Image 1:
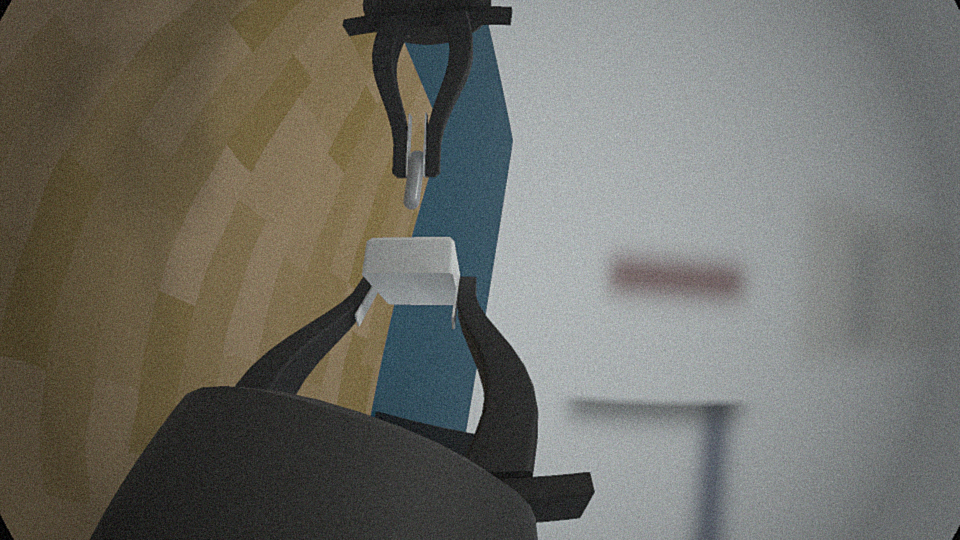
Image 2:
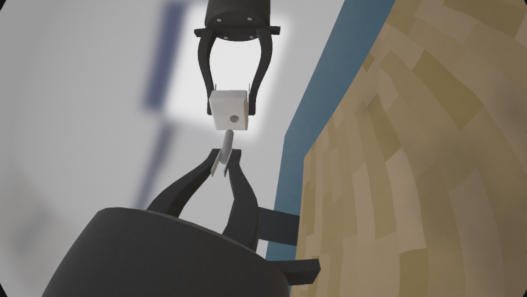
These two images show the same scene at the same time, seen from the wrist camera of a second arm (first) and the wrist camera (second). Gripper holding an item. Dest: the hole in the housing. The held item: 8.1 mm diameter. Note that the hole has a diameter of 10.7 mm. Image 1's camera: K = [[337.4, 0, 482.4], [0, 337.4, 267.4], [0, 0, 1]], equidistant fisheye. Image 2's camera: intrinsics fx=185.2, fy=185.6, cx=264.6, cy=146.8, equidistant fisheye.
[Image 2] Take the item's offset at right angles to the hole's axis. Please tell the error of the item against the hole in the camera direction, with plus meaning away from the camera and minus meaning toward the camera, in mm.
-7.1 mm
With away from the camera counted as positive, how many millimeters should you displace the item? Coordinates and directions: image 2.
7.1 mm
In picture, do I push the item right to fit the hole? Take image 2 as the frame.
Yes
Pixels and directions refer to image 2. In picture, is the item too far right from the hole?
No
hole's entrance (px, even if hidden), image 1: (407, 259)
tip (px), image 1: (410, 208)
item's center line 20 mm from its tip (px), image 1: (414, 175)
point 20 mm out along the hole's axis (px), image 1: (411, 222)
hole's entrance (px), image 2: (234, 119)
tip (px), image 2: (230, 130)
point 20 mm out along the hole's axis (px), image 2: (232, 133)
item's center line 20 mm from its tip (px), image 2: (227, 147)
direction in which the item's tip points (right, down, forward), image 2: [0.01, -0.78, 0.63]
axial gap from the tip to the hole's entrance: 23.8 mm
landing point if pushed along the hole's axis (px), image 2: (233, 113)
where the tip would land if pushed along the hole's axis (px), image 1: (405, 252)
